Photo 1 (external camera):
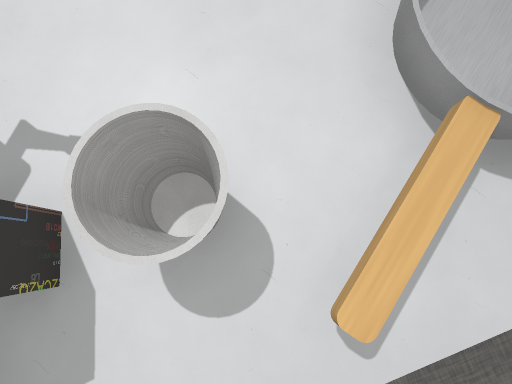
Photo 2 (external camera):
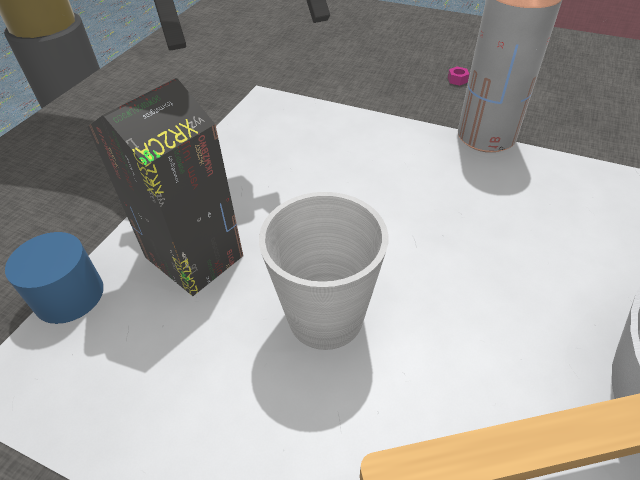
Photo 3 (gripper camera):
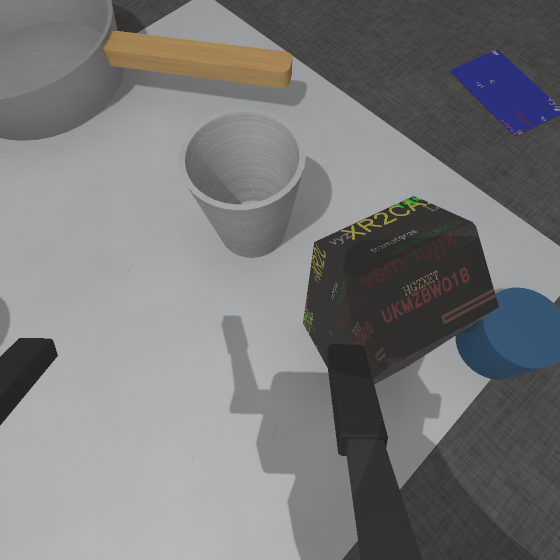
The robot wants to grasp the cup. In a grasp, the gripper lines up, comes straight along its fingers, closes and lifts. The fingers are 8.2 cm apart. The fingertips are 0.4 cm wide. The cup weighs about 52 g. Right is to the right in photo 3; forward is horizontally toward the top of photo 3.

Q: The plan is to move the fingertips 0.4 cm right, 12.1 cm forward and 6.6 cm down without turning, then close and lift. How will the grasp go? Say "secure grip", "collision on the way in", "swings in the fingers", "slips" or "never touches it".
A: secure grip

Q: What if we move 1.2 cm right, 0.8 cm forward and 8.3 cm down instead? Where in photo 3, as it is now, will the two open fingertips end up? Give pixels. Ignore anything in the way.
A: (170, 368) and (334, 371)
